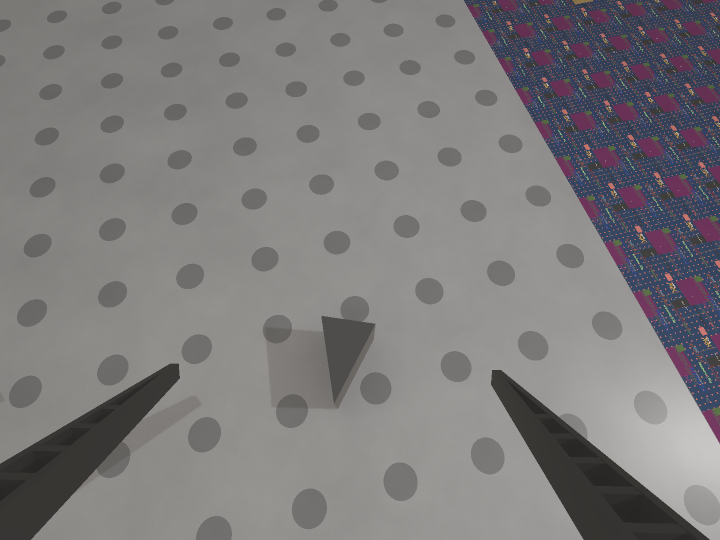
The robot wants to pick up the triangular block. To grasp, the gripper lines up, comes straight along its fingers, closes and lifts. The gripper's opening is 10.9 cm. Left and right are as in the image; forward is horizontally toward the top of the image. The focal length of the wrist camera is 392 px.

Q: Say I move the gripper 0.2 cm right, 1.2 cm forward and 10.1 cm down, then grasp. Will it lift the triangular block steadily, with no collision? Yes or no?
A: Yes

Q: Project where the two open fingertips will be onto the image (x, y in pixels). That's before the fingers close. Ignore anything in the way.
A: (258, 378) and (440, 382)

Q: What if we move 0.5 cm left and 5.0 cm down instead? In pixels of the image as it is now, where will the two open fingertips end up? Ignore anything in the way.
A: (213, 389) and (446, 393)

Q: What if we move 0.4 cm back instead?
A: (177, 382) and (493, 389)
